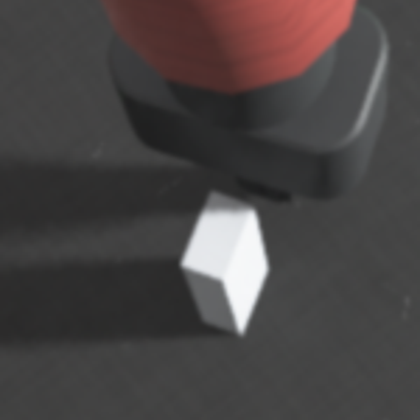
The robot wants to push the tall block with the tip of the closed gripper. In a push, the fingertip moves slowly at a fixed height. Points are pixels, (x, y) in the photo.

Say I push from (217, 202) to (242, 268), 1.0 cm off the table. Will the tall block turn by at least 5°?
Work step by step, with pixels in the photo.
In the photo, it goes mostly down.
The center of mass is at (227, 267). Projected to the push's height, it's at (233, 288).
The push's line passes right of the center of mass.
Pushing down, right of the center of mass, turns it clockwise.
Answer: Yes.
